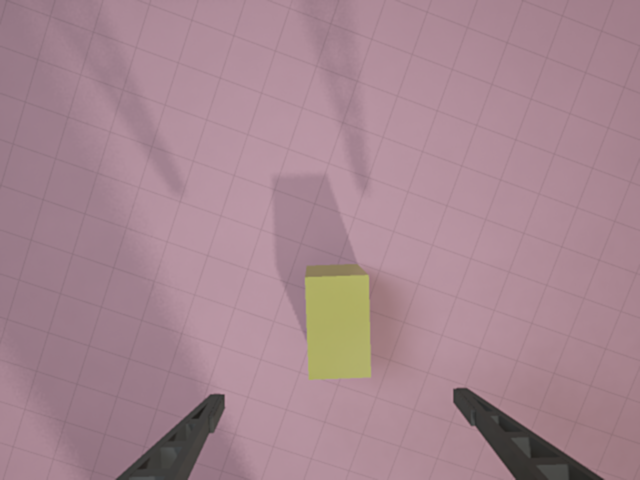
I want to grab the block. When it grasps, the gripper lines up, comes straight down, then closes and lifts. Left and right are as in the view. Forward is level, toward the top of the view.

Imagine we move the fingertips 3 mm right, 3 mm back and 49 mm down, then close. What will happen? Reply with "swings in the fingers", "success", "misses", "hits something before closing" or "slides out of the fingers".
success

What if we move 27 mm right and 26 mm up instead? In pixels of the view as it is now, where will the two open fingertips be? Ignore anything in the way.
[285, 440] and [560, 433]

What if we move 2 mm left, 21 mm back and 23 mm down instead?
[232, 417] and [427, 412]

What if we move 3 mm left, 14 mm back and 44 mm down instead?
[240, 382] and [413, 377]

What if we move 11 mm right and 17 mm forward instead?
[250, 360] and [479, 355]

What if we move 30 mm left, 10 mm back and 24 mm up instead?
[117, 466] and [392, 458]

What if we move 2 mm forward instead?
[225, 396] and [452, 390]

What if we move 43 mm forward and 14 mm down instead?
[231, 289] and [442, 285]
